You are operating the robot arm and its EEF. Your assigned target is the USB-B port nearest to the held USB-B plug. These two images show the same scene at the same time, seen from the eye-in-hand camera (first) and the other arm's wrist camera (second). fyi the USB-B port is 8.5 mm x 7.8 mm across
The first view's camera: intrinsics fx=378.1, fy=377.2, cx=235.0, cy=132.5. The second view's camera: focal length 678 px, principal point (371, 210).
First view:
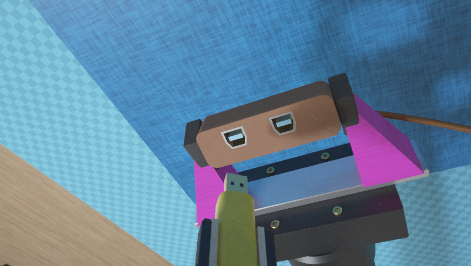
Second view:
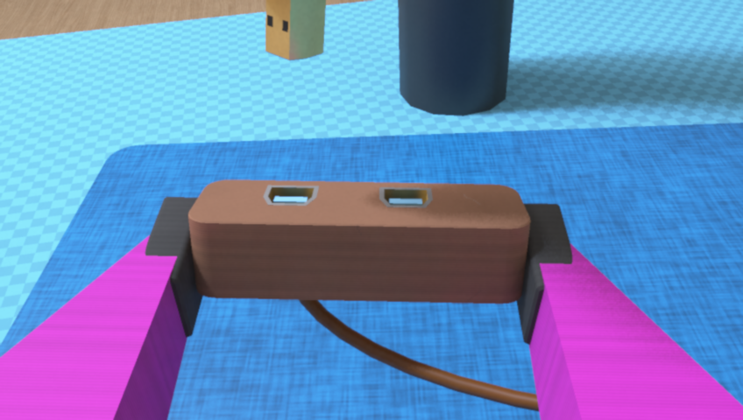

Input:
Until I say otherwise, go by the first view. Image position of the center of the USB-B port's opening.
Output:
(235, 138)
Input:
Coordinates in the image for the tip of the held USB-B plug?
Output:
(234, 181)
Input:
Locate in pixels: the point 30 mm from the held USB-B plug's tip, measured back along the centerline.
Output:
(234, 243)
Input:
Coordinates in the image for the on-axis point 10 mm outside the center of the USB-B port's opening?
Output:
(232, 149)
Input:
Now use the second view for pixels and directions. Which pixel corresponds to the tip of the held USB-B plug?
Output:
(292, 52)
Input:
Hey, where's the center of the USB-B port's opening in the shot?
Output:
(290, 195)
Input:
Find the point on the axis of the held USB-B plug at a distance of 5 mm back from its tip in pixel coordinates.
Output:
(292, 23)
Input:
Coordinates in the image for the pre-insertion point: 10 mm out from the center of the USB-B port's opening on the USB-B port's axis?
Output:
(288, 147)
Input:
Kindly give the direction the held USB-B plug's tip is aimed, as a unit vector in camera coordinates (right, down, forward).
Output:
[-0.08, 0.85, 0.52]
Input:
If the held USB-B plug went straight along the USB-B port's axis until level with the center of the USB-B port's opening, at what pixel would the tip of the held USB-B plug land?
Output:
(297, 202)
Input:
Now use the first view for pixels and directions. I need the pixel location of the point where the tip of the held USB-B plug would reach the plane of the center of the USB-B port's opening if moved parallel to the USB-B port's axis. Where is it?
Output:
(242, 143)
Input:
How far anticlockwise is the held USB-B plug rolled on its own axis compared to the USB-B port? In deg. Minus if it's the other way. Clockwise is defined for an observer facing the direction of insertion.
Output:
-36.7
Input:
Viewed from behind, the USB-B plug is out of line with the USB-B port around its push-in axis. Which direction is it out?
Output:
Clockwise
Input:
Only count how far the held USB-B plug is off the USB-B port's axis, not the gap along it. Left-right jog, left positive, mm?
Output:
3.4 mm
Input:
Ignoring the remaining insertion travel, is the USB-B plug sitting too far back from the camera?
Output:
Yes.
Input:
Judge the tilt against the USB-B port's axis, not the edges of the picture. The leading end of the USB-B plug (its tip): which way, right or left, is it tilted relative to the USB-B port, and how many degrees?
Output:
Left, 7.4°
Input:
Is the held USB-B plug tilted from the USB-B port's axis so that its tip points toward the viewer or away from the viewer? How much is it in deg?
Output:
Toward, 3.4°
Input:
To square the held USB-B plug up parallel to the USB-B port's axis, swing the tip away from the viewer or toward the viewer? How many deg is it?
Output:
Away, 3.4°
